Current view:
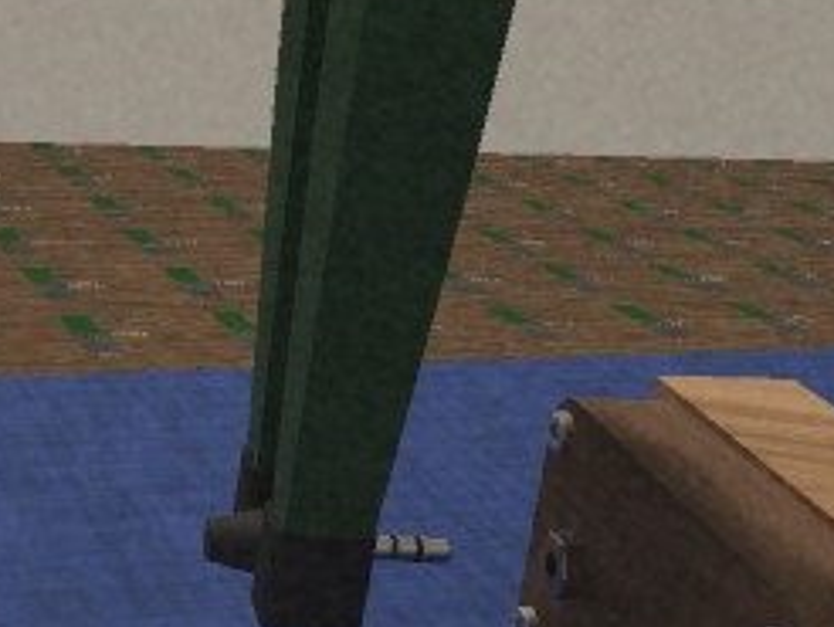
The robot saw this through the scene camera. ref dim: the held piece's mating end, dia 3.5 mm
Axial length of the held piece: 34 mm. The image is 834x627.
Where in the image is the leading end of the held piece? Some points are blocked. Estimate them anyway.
[448, 551]
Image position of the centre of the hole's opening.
[550, 564]
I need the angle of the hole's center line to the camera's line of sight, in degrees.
67 deg
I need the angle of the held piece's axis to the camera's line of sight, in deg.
71 deg
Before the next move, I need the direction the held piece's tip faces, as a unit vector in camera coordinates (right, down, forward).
[0.98, 0.07, 0.19]
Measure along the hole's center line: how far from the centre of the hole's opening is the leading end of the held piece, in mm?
15.9 mm
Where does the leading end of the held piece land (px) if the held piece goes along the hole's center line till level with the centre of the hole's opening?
[554, 551]
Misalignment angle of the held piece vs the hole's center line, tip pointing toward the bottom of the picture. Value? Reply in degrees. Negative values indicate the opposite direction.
3
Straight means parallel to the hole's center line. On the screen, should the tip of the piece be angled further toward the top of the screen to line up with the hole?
Yes
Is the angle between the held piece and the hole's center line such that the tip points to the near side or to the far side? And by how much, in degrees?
Near side, 1 deg
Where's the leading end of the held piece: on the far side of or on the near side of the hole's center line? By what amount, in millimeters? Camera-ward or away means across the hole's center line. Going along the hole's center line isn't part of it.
Near side, 1.5 mm
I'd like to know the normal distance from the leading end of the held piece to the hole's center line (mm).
2.3 mm
